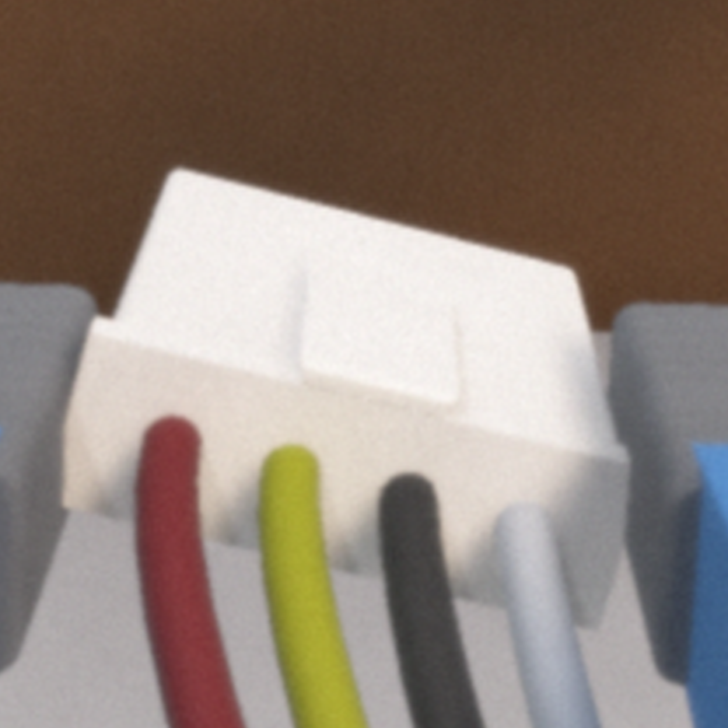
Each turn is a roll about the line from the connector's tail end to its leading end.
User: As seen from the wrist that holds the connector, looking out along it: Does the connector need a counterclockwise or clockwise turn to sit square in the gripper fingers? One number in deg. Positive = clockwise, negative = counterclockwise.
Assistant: -13
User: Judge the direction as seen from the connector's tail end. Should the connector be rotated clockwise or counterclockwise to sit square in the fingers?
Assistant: counterclockwise
